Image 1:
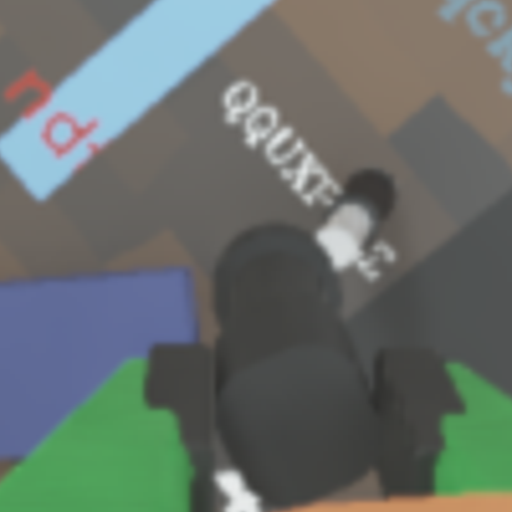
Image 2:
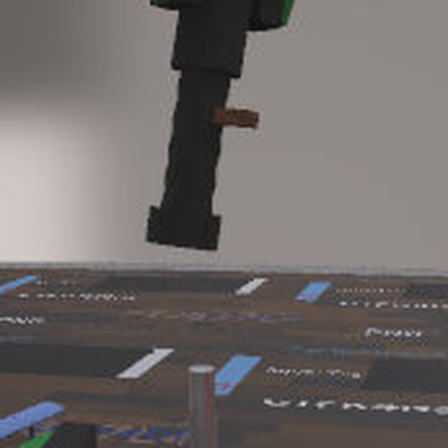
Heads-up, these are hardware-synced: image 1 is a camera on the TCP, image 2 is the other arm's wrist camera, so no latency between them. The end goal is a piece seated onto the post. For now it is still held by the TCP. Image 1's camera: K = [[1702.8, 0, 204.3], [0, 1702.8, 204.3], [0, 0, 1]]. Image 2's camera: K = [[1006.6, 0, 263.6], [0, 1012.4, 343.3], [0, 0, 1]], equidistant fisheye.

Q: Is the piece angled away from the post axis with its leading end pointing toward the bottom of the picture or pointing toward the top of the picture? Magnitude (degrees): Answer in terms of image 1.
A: 0°

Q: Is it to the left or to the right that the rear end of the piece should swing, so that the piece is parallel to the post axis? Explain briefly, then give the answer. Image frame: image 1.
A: Leading end at (274, 284)
50 mm back along its center line: (290, 376)
If it were straight, that would be at (206, 373)
The difference has a component of 82.1 px to the right
At about 8.69 px/mm, that's 82.1 / 8.69 = 9.4 mm
Its rear end leans asin(9.4 / 50) = 11° that way, so its leading end points to the left
=> left
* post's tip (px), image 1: (334, 248)
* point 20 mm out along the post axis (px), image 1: (318, 272)
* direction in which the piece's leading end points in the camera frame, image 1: [0.01, -0.16, 0.99]
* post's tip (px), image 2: (201, 368)
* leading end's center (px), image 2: (181, 246)
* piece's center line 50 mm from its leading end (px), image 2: (209, 46)
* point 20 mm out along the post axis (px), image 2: (199, 291)
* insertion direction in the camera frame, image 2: [0.01, 0.97, 0.22]
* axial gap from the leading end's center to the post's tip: 31.6 mm
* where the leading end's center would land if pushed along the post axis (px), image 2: (184, 371)
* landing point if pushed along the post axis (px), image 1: (305, 244)
